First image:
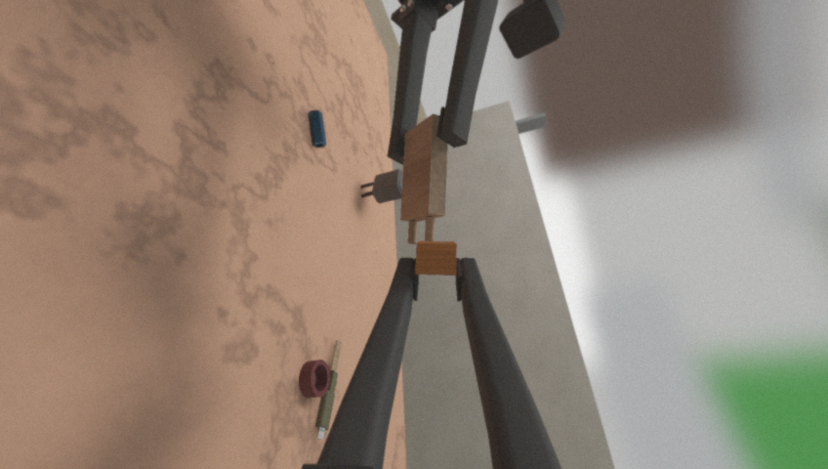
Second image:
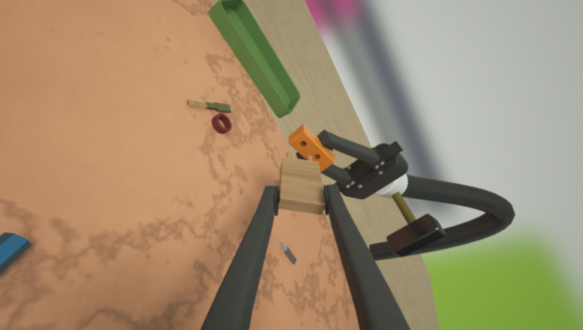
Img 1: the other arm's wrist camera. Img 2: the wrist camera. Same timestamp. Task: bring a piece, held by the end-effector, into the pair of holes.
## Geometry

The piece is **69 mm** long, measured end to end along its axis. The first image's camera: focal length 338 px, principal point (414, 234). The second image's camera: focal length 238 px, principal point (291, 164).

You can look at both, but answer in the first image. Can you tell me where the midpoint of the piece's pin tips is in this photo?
(420, 243)
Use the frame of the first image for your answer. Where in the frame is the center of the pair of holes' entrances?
(439, 245)
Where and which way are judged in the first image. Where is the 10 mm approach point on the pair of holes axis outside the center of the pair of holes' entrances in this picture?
(439, 227)
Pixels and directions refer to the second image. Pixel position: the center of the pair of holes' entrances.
(310, 150)
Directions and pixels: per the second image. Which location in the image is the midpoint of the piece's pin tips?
(299, 155)
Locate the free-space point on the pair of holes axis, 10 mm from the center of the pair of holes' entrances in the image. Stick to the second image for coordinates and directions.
(310, 156)
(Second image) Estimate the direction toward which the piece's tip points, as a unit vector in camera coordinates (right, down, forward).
[0.00, -0.55, 0.83]
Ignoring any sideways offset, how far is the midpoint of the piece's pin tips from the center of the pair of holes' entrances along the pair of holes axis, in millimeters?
1.5 mm
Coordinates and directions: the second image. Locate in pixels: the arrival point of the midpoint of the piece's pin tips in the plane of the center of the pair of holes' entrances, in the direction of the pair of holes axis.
(299, 154)
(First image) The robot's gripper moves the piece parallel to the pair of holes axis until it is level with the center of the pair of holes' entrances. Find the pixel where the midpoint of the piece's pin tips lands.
(420, 245)
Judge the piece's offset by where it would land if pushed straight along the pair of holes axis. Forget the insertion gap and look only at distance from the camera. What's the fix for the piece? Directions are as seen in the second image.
Move it toward the camera.
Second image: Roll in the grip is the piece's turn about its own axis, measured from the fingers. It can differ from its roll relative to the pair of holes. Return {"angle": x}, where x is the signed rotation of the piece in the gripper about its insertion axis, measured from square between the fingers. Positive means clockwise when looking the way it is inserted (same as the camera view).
{"angle": 13}
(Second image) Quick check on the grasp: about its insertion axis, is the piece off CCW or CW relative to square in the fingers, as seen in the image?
CW
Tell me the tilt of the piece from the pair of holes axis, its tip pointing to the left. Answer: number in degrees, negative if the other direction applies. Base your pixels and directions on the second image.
1
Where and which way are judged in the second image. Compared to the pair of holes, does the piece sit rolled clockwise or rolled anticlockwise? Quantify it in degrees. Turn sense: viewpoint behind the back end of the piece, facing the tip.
35° anticlockwise
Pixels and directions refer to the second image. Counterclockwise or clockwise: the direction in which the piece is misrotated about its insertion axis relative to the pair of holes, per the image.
counterclockwise
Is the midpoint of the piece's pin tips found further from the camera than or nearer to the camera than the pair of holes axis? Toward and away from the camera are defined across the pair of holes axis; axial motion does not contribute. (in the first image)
Further
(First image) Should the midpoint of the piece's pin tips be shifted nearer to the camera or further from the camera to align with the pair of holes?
Nearer
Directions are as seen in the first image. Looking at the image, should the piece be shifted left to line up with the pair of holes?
No
